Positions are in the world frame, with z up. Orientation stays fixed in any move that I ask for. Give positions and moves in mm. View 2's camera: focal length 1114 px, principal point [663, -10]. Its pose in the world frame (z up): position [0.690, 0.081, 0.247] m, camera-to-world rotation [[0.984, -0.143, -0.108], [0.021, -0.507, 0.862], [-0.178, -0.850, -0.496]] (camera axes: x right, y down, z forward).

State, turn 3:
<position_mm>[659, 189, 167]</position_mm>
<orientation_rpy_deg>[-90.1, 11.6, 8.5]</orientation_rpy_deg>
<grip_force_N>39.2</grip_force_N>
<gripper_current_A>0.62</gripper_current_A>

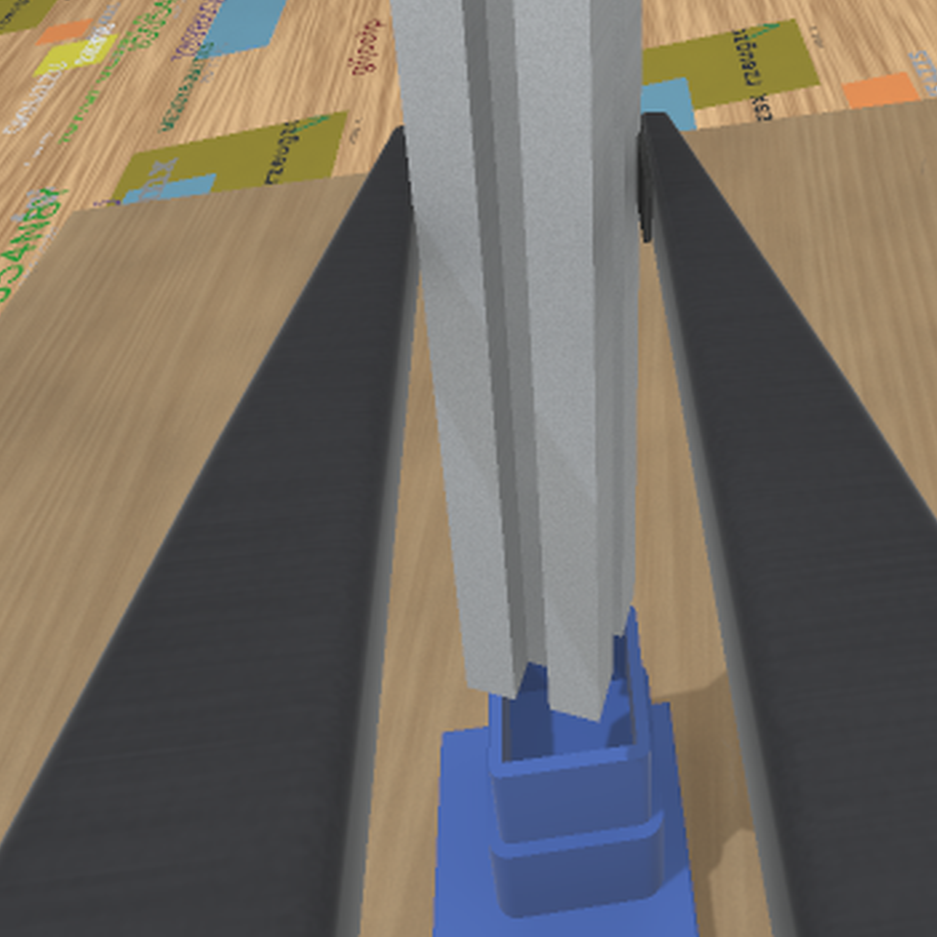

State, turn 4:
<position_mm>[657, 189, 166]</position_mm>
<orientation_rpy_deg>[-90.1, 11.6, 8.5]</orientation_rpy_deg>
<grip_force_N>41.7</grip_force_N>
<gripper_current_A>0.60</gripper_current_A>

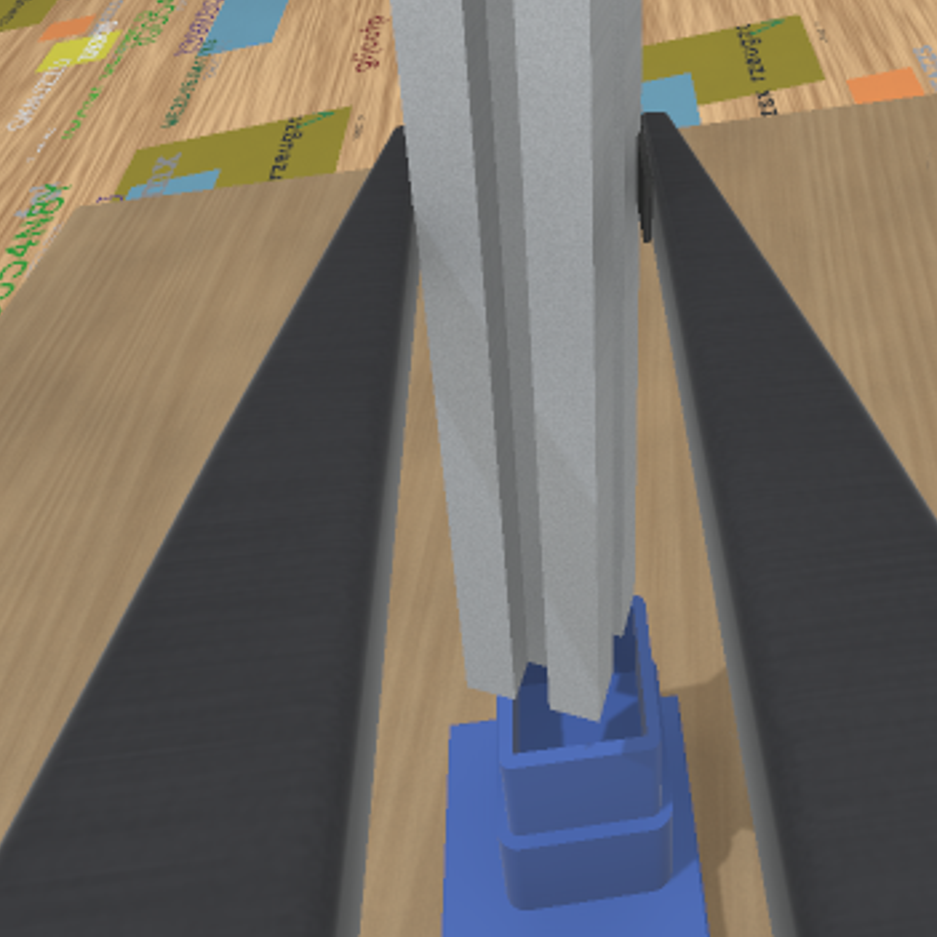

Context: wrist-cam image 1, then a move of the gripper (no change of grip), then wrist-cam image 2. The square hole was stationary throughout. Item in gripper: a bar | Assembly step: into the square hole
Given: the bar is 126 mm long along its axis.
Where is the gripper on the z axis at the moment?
166 mm

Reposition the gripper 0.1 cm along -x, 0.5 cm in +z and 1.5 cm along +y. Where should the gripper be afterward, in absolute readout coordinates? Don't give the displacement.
[656, 204, 171]
